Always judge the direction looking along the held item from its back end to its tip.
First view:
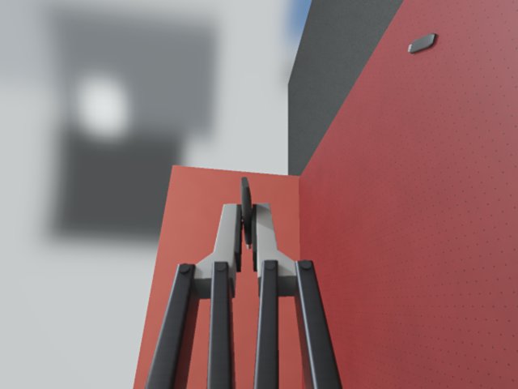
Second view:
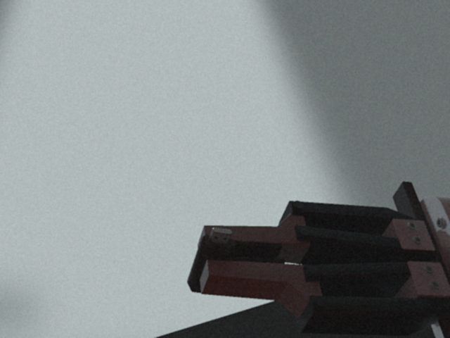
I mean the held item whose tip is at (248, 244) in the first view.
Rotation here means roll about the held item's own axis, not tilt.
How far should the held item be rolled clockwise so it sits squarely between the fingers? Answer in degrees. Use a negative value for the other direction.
6
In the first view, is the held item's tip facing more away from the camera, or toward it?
Away
